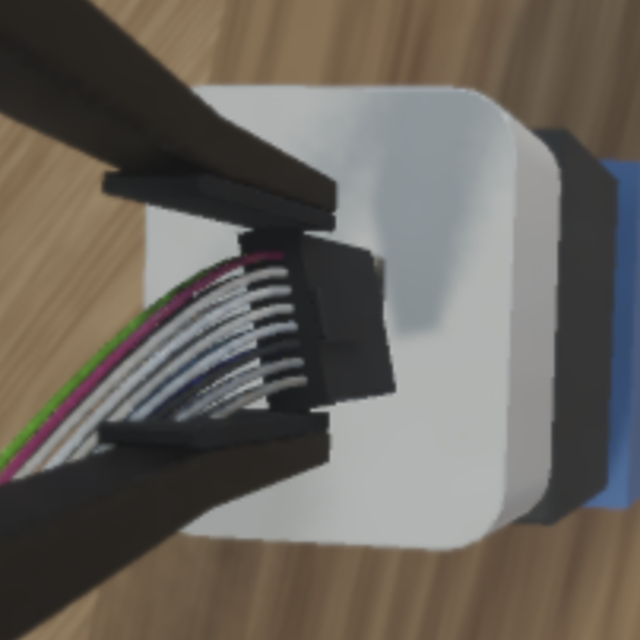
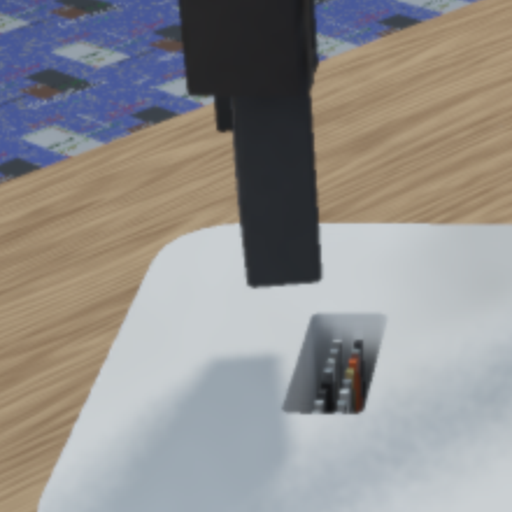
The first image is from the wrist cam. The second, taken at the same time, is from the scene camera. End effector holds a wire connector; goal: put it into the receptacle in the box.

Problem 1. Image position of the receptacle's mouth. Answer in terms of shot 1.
(358,325)
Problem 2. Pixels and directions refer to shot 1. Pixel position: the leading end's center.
(361,325)
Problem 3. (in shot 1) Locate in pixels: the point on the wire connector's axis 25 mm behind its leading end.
(286,319)
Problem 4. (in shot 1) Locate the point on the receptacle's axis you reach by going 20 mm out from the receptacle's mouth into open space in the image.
(304,322)
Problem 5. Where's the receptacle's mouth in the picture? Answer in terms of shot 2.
(336,361)
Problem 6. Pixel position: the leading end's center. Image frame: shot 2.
(278,241)
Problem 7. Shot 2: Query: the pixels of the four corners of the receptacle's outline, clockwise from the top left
(312,312), (389,313), (363,414), (280,413)
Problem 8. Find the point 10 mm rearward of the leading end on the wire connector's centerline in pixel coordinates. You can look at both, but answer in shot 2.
(271,136)
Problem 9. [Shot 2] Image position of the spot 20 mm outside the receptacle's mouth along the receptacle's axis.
(324,157)
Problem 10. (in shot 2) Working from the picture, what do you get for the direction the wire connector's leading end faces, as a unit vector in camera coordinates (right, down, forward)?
[0.05, 0.90, 0.43]
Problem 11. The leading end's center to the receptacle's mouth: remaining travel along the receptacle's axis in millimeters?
12 mm
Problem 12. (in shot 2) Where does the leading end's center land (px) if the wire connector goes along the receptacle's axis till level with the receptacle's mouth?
(287,360)
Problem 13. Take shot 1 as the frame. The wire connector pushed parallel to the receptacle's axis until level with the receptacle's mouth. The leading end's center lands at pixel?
(389,327)
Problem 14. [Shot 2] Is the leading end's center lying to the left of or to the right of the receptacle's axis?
left
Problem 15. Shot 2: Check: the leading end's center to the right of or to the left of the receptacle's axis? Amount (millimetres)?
left, 4 mm
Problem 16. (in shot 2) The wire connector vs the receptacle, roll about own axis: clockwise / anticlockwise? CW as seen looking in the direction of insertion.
anticlockwise
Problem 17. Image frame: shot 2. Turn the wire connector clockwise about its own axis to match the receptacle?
yes
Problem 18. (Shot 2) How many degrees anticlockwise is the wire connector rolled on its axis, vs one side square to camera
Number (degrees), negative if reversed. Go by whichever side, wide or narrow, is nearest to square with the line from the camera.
+2
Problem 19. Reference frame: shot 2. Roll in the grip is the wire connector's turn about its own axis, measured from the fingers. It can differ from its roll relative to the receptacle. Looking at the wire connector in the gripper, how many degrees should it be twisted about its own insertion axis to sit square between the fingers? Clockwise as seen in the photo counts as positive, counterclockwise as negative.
12°
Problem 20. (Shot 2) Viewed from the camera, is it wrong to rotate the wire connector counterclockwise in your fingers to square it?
Yes
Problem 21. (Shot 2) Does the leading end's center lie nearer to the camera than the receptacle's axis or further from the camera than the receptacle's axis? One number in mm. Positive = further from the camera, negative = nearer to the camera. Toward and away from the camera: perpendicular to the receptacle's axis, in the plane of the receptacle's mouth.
+1
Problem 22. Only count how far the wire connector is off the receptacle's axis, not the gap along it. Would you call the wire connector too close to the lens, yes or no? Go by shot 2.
No
